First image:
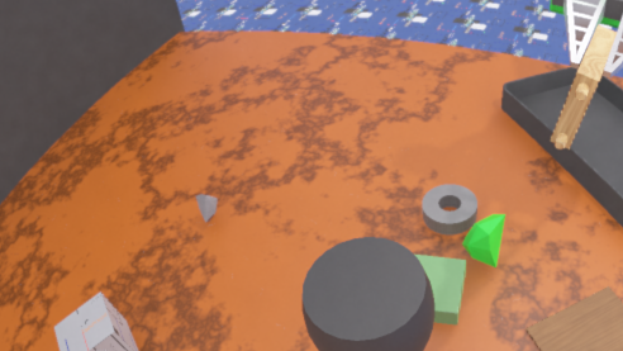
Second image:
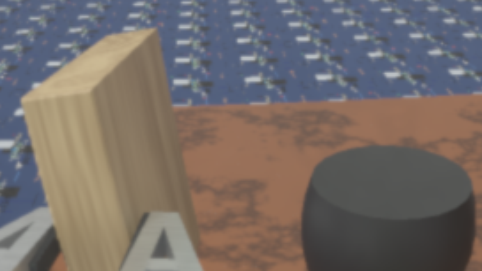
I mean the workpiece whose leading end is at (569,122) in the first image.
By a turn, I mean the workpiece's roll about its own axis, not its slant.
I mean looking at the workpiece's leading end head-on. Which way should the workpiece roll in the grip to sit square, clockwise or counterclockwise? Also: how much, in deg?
Counterclockwise, 9°

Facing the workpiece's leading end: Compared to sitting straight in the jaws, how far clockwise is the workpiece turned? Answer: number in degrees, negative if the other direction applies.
9

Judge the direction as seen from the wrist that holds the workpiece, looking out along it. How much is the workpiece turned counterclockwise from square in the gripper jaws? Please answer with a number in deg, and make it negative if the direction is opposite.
9
